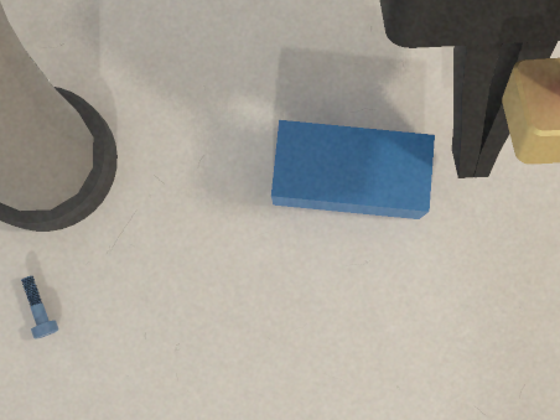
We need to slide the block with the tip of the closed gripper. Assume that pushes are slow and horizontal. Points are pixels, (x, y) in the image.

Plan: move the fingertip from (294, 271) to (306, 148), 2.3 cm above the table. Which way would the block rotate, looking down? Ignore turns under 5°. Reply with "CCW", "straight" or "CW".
CW
